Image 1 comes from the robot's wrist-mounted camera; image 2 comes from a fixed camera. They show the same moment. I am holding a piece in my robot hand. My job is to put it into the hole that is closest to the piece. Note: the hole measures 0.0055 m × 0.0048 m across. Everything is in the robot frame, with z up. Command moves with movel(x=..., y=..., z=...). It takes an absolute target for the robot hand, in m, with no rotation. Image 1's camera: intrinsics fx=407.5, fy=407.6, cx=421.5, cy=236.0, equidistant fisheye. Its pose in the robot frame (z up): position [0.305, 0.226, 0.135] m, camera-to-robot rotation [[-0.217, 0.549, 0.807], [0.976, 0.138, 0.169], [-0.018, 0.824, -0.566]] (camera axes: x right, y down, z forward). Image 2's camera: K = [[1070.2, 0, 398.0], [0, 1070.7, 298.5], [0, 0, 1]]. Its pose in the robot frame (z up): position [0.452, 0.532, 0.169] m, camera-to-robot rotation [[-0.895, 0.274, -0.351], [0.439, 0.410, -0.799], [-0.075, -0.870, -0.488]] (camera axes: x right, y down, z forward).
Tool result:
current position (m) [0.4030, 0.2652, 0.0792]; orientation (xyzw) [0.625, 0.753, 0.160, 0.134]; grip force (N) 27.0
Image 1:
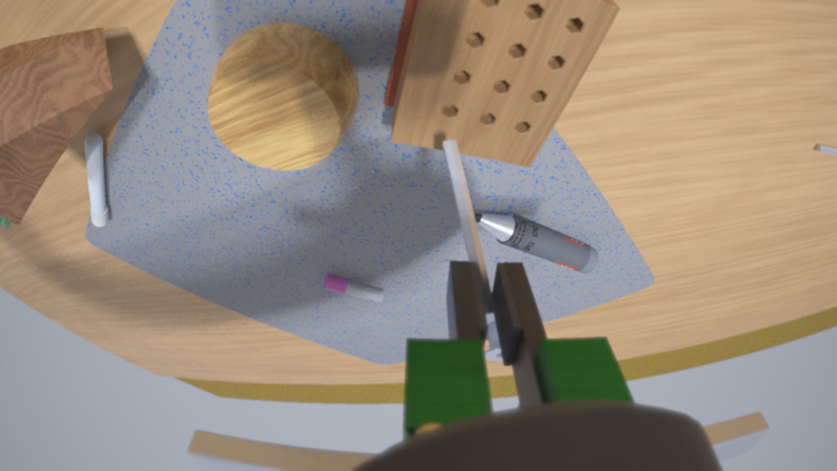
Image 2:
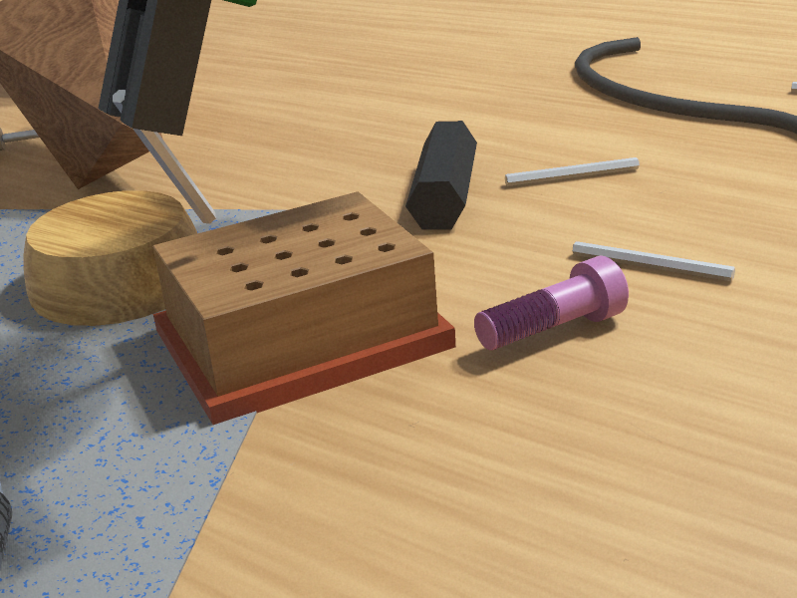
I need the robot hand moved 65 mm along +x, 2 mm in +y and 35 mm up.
movel(x=0.4680, y=0.2672, z=0.1142)
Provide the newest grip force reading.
27.0 N
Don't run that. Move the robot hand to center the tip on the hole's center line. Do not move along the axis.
movel(x=0.4003, y=0.2653, z=0.0792)
